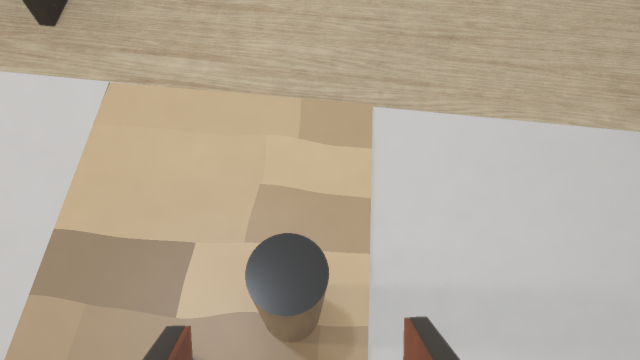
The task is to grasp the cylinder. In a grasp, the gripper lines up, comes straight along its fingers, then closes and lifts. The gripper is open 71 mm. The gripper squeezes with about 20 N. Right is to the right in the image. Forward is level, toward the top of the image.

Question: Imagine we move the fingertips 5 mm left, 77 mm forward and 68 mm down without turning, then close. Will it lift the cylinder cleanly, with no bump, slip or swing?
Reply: No.

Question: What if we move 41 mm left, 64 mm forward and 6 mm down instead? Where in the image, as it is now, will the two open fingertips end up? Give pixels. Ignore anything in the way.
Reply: (116, 189) and (289, 186)
